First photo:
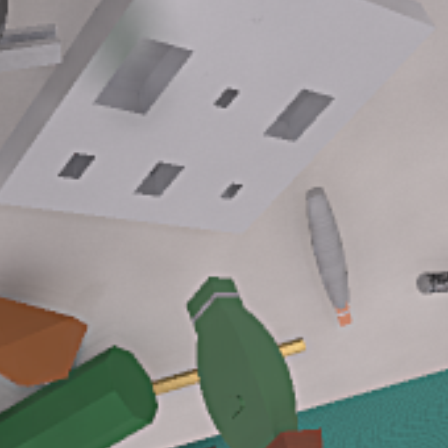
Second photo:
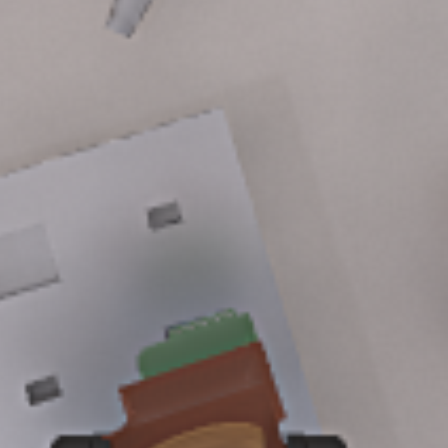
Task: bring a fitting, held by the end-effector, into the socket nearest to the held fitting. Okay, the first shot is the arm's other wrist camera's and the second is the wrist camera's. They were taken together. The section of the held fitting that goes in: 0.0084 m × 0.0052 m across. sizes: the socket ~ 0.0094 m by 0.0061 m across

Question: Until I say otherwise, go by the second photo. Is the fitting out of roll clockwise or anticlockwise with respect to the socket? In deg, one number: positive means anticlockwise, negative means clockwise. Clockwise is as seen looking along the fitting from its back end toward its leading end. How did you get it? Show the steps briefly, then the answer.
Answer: Across its leading end, its midline runs from (178, 347) to (238, 327)
Matched to the socket, that would run from (178, 346) to (238, 328)
So it's rolled about 1° anticlockwise
Answer: +1
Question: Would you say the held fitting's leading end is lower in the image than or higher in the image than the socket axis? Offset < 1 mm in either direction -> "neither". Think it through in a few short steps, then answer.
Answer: Leading end at (208, 337), socket at (201, 339)
Gap along the axis ≈ 23.8 mm
Pushed straight in, it lands at (205, 304)
Its miss has a component of 35.0 px toward the top of the picture
Scale that way ≈ 7.32 px/mm
Offset = 35.0 / 7.32 = 4.8 mm
Answer: Higher
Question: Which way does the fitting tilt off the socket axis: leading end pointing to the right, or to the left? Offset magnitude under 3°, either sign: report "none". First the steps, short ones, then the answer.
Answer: Leading end at (208, 337)
30 mm back along its center line: (202, 396)
If it were straight, that would be at (213, 393)
The difference has a component of 11.0 px to the left
At about 9.37 px/mm, that's 11.0 / 9.37 = 1.2 mm
Its back end leans asin(1.2 / 30) = 2° that way, so its leading end points to the right
Answer: none
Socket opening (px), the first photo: (159, 179)
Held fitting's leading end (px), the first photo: (208, 290)
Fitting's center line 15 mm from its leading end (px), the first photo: (236, 361)
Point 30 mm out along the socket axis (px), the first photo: (205, 312)
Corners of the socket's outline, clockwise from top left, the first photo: (158, 161), (185, 166), (159, 196), (133, 192)
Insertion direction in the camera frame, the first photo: [-0.35, -0.75, 0.55]
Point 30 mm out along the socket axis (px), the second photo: (204, 388)
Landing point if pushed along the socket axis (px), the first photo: (172, 189)
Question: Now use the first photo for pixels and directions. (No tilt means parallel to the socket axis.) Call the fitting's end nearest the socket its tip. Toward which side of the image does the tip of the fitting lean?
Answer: Left
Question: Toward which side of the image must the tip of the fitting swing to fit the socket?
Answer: Right
